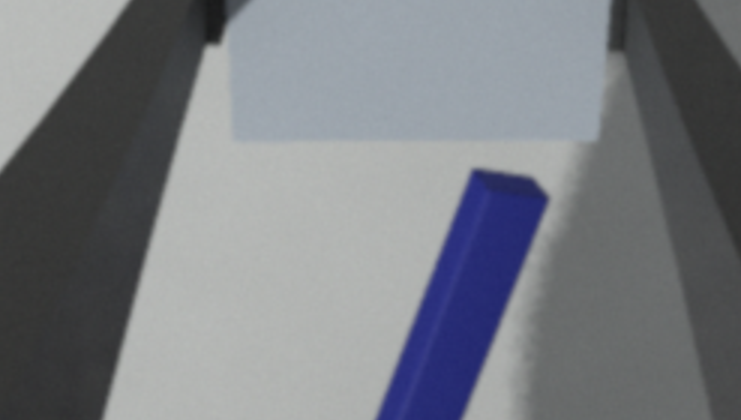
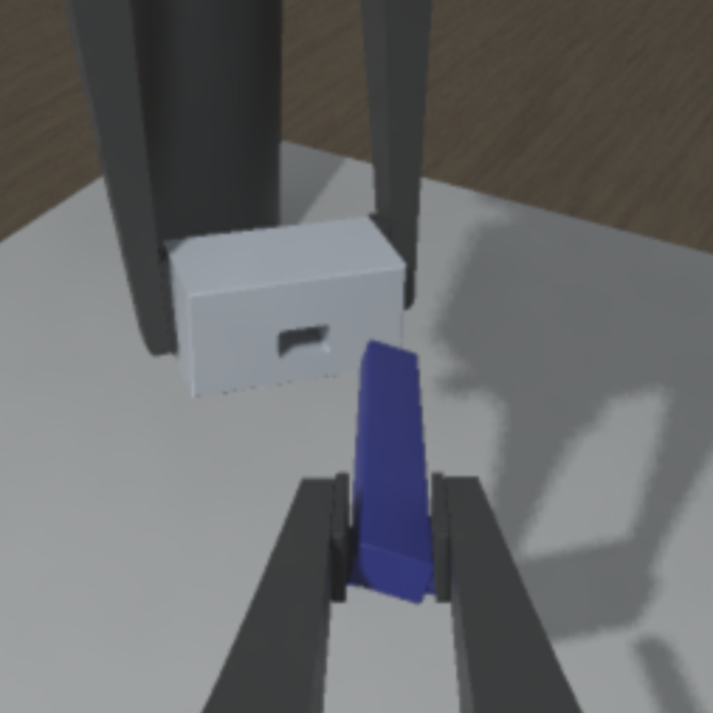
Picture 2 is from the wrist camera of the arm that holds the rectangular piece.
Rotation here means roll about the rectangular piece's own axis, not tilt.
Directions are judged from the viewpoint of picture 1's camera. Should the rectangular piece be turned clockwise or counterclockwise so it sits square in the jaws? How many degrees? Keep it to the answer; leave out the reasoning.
clockwise, 19°
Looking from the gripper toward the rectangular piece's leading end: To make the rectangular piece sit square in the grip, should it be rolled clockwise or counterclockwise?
counterclockwise
